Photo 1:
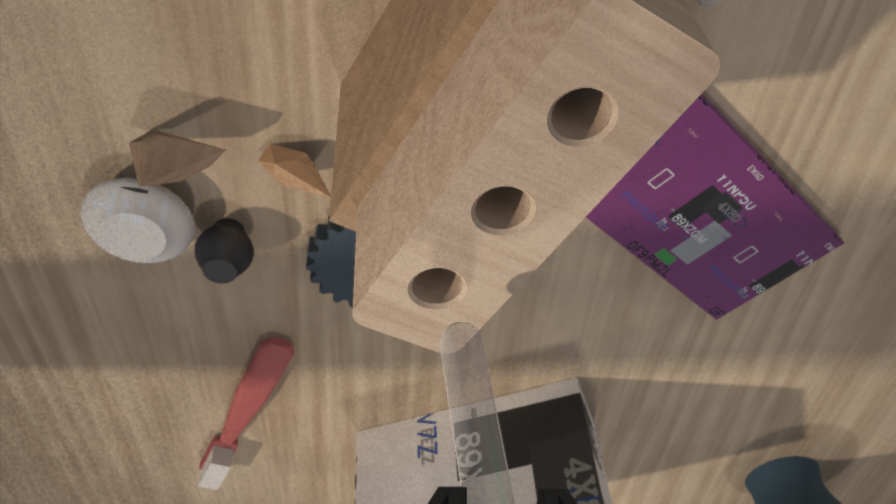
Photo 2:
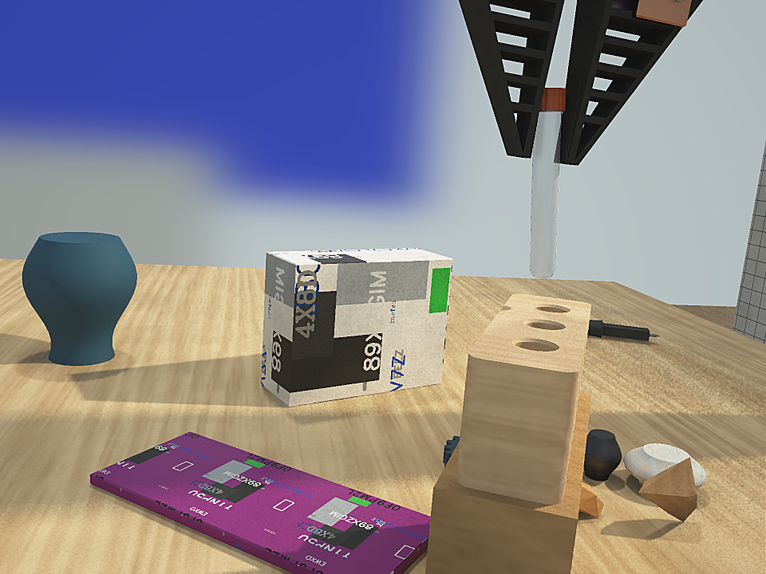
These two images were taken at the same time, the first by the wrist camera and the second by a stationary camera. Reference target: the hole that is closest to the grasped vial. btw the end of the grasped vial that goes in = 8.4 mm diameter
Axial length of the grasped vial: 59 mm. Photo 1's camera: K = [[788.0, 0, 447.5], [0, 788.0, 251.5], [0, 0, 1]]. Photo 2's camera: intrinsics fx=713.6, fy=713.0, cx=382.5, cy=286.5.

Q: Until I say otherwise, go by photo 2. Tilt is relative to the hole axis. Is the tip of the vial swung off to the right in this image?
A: Yes.
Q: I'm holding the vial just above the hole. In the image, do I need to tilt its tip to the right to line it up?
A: No
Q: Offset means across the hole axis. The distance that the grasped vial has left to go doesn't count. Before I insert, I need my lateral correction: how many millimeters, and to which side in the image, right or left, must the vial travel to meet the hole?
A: 4.0 mm, right
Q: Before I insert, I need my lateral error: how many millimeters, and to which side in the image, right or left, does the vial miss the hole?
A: 4.0 mm, left
